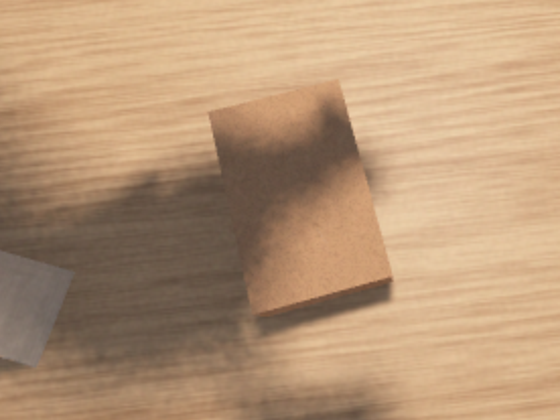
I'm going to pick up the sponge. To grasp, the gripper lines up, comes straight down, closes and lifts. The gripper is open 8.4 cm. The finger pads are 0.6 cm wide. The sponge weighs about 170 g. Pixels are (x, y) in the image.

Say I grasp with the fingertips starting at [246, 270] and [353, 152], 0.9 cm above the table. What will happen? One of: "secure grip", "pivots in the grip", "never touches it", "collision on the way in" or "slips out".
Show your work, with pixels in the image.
Way in: a finger hits the sponge at [350, 133].
Answer: collision on the way in
